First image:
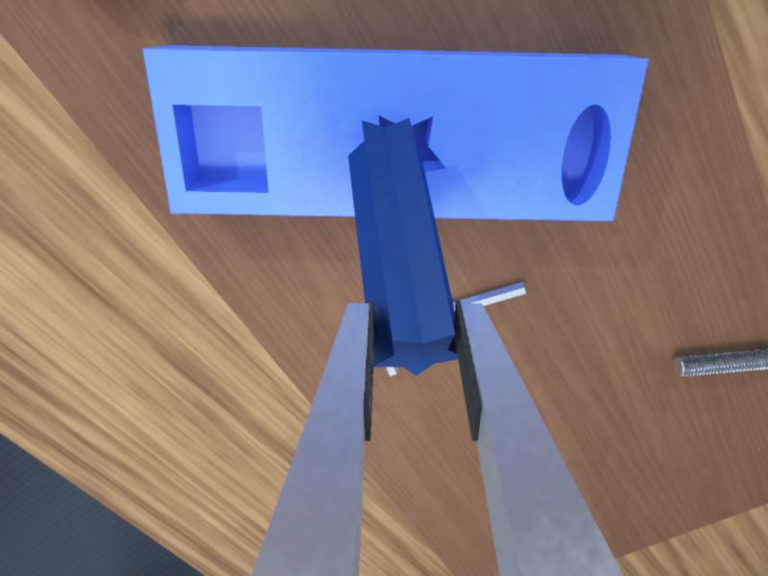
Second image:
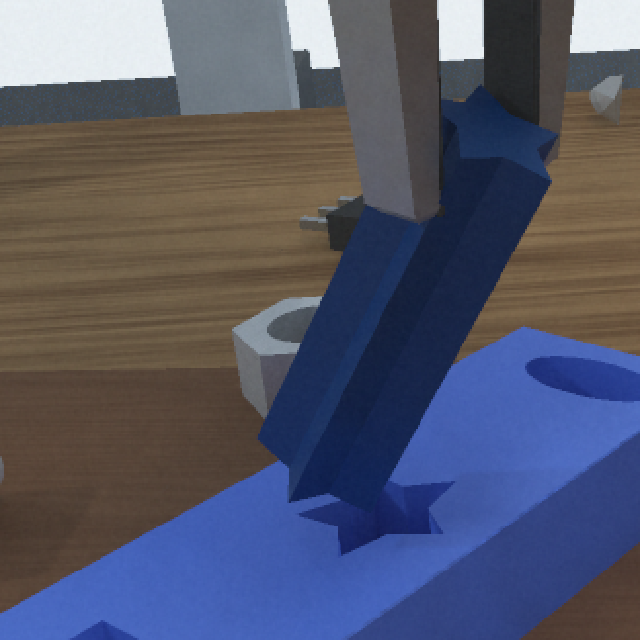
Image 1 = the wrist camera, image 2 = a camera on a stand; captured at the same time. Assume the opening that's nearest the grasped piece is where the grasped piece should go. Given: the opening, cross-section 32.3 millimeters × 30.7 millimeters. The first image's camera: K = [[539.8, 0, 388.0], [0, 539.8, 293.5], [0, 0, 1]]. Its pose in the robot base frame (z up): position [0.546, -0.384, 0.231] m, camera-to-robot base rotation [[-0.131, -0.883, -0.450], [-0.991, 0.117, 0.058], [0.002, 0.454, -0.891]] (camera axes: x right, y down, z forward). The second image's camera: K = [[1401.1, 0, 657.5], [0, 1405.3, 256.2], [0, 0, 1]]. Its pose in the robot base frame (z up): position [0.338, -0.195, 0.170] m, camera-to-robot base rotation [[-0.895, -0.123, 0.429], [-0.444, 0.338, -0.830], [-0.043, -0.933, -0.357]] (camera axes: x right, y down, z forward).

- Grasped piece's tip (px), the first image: [384, 144]
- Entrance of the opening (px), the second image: [381, 510]

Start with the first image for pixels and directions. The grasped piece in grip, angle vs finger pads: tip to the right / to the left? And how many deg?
Left, 7°
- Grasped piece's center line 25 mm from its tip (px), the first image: [393, 198]
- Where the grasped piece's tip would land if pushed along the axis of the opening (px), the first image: [384, 137]

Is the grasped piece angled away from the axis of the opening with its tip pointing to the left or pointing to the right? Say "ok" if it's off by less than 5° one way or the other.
Left

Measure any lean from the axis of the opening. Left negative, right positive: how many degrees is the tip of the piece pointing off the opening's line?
-7°

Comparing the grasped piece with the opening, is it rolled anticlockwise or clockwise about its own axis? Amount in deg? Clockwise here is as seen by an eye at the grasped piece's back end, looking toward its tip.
Anticlockwise, 1°
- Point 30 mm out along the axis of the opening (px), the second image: [363, 373]
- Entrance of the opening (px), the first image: [404, 153]

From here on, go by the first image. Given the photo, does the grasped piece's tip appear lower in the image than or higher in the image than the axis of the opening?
Higher
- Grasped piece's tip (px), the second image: [324, 464]
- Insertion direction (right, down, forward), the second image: [0.04, 0.93, 0.36]
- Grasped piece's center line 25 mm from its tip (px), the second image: [370, 373]
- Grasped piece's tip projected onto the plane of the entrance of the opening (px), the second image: [332, 519]
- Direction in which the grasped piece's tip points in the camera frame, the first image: [-0.12, -0.85, 0.52]

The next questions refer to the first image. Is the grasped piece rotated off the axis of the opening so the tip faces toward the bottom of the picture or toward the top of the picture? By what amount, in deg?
Up, 31°

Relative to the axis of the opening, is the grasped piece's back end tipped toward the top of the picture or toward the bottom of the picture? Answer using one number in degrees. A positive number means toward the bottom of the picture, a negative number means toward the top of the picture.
+31

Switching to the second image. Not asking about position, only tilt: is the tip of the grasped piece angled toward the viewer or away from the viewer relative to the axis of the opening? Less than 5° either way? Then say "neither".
Away

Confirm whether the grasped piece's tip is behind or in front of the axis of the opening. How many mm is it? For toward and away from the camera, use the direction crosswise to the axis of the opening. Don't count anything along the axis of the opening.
In front, 0.3 mm

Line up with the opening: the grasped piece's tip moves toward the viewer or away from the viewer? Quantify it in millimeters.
Away, 0.3 mm

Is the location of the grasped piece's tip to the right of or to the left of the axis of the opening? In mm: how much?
Left, 9.5 mm

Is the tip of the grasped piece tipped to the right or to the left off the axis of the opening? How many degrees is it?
Left, 25°

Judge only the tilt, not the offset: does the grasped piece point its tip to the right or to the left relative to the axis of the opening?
Left
